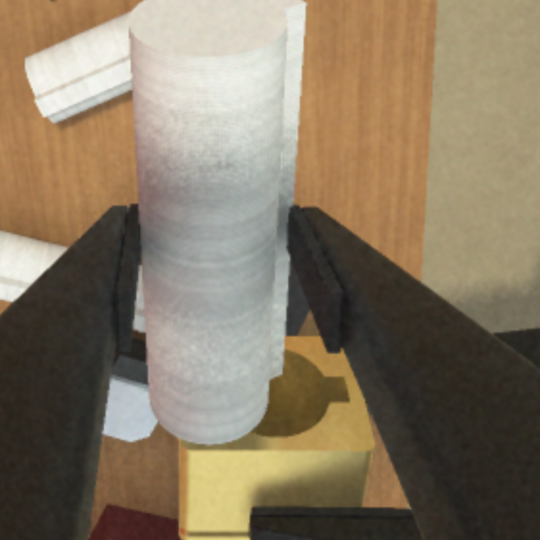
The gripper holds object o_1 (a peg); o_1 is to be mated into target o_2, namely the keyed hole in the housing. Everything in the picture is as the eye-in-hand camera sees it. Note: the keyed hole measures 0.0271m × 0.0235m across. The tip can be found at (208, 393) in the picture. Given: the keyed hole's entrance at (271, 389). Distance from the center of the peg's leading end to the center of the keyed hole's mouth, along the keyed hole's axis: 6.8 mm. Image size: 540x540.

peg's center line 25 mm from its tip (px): (208, 297)
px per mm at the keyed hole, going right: 5.0
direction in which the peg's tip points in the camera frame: [0.02, 0.84, 0.54]
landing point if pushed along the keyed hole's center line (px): (207, 418)
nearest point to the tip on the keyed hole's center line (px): (273, 365)

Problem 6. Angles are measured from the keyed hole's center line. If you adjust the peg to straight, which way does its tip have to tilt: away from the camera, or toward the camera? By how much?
Toward the camera, 2 degrees

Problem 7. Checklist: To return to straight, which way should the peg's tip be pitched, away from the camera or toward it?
The tip should be pitched 2° toward the camera.

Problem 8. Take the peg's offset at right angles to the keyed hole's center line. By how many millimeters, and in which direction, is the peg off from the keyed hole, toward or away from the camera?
8.8 mm toward the camera

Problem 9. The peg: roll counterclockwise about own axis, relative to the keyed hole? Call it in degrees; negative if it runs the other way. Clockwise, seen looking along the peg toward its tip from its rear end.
29

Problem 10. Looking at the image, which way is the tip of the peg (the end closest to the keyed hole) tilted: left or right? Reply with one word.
right

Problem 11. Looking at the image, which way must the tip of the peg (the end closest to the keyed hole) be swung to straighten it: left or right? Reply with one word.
left
